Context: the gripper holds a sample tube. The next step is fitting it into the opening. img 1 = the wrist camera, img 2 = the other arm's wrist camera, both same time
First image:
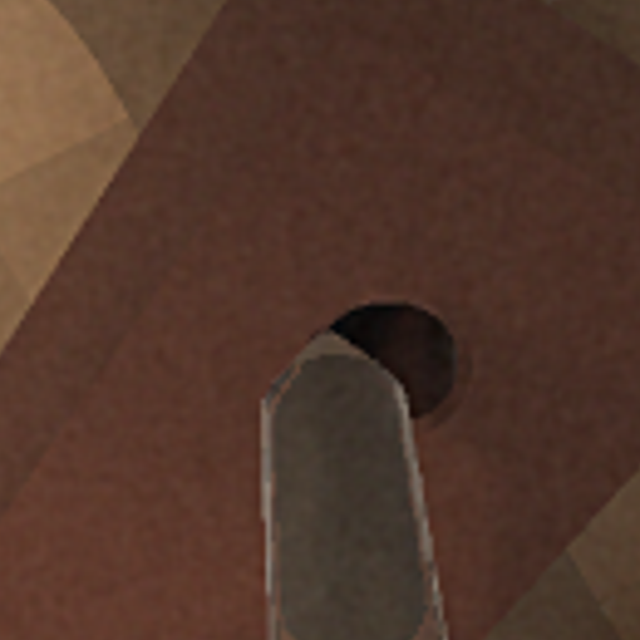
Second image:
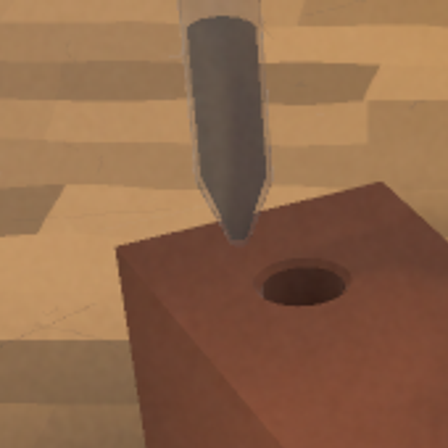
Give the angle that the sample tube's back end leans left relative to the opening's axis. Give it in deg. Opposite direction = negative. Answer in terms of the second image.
-1
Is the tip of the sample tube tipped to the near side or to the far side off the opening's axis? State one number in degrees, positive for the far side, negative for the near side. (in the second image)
0
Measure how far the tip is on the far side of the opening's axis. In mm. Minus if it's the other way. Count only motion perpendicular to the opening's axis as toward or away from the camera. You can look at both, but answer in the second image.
-0.3
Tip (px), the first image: (327, 347)
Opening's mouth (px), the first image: (386, 371)
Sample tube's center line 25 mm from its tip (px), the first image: (350, 572)
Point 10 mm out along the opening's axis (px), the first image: (396, 445)
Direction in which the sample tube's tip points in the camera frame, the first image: [-0.02, -0.54, 0.84]
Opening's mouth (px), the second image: (302, 281)
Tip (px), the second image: (239, 242)
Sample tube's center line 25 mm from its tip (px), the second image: (223, 55)
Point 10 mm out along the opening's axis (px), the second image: (296, 212)
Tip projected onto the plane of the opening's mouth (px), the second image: (244, 286)
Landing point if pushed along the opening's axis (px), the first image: (324, 303)
